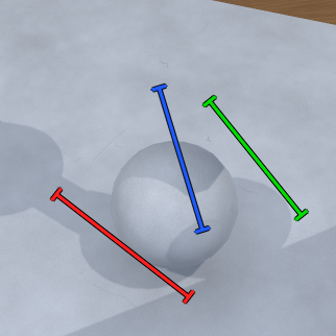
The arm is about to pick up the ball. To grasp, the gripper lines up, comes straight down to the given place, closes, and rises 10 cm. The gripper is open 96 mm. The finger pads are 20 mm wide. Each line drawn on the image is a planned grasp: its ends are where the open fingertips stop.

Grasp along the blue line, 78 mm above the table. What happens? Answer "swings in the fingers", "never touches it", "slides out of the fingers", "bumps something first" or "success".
never touches it
